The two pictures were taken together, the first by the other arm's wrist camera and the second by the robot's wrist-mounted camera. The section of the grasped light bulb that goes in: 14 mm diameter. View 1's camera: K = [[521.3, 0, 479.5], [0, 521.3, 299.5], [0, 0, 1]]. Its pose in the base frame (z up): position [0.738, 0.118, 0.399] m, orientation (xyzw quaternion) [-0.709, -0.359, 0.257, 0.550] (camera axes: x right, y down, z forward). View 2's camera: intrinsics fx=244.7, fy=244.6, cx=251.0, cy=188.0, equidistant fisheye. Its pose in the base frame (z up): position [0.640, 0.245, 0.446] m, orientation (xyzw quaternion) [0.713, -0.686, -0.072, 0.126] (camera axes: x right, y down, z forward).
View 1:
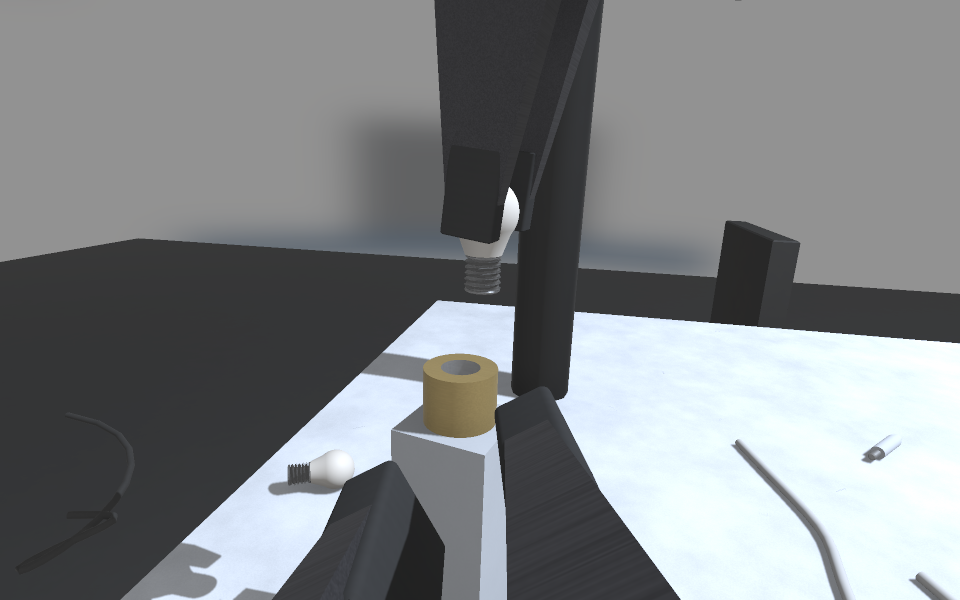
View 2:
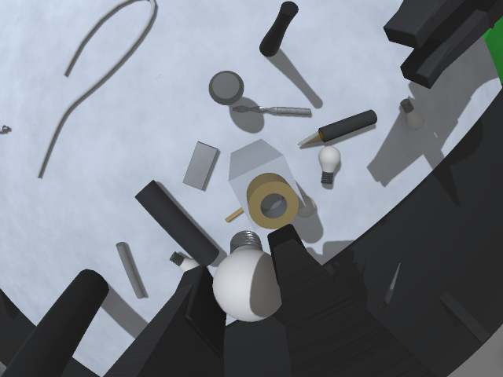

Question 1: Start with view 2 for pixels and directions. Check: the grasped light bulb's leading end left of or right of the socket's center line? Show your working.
Leading end at (245, 243), socket at (273, 206)
Gap along the axis ≈ 24.6 mm
Pushed straight in, it lands at (243, 221)
Its miss has a component of 33.4 px left
Scale that way ≈ 1.87 px/mm
Offset = 33.4 / 1.87 = 17.9 mm
Final answer: left

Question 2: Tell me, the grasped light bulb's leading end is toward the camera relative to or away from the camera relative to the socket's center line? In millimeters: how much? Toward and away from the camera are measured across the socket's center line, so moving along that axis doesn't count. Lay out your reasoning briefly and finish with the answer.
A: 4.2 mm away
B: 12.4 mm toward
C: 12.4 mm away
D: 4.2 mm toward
View 2: leading end at (245, 243), socket at (273, 206)
View 1: leading end at (482, 290), socket at (460, 367)
Let g be the gap along the axis, d the offset away from view 2's camera, and s the offset to the right in view 2
s ≈ -17.8 mm
In view 2 it looks 10.1 mm out along the axis: 0.38 g + 0.91 d + 0.17 s = 10.1
In view 1 it looks 29.1 mm out along the axis: 0.92 g + 0.23 d - 0.31 s = 29.1
Solving: g = 24.6 mm, d = 4.2 mm
Final answer: A
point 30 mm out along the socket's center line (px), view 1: (462, 286)
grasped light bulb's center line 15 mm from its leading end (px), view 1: (483, 251)
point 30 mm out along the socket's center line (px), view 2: (285, 231)
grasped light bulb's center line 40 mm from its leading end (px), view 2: (252, 305)
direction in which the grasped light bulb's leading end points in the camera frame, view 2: [-0.07, -0.28, 0.96]
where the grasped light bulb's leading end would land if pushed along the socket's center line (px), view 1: (480, 351)
